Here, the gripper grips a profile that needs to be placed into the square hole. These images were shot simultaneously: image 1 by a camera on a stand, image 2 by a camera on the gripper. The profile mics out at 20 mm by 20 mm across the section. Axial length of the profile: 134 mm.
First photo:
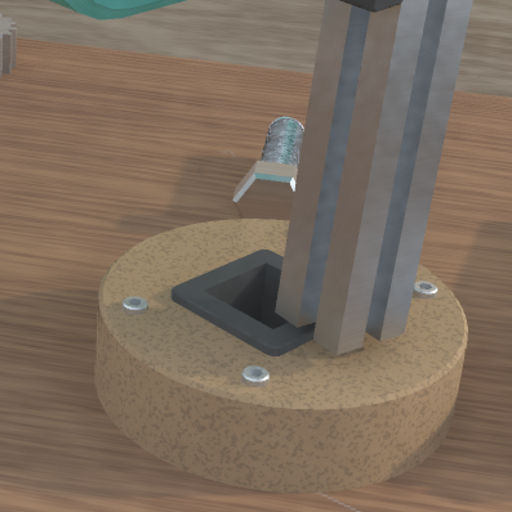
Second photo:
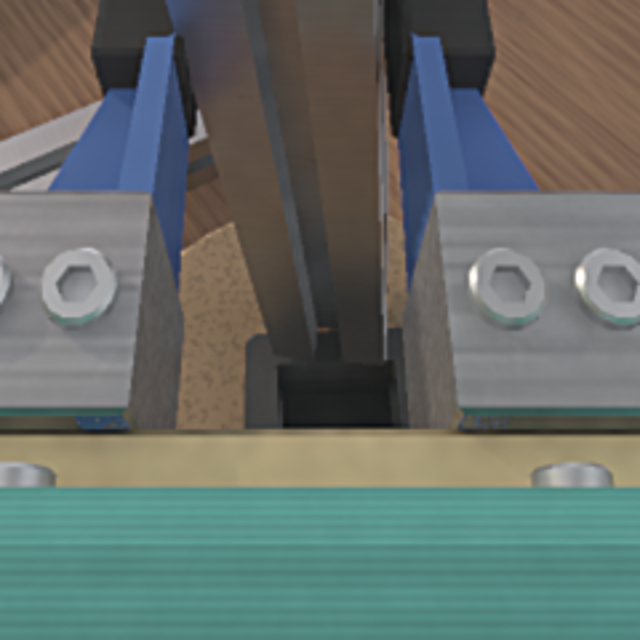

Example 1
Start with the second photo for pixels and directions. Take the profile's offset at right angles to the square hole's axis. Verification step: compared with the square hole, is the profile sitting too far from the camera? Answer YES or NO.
YES
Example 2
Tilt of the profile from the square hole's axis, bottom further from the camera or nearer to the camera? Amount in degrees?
Nearer, 1°
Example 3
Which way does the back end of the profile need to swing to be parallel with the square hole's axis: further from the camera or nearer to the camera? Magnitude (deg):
Nearer, 1°
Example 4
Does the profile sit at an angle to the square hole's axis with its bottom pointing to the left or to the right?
Right
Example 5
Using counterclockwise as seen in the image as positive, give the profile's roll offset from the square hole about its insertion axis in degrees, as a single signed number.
-8
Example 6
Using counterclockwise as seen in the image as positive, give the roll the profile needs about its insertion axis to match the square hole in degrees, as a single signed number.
8
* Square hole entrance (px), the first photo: x=269, y=294
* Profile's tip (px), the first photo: x=339, y=322
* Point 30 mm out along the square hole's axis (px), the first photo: x=283, y=175
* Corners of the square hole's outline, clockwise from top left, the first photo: x=203, y=290, x=266, y=262, x=336, y=298, x=273, y=329
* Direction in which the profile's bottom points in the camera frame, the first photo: [-0.11, 0.90, 0.42]
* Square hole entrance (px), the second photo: x=339, y=426
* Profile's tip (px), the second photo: x=333, y=305
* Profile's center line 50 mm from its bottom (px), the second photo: x=314, y=173
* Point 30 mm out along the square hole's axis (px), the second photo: x=339, y=372
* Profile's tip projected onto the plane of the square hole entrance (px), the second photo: x=333, y=309
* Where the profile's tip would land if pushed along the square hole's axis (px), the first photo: x=338, y=331
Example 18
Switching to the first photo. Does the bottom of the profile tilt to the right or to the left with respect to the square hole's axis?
Left
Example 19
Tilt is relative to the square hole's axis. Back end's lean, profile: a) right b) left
a
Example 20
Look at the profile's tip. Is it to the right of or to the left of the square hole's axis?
Right
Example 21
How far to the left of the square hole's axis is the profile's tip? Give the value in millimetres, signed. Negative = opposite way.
-16.0
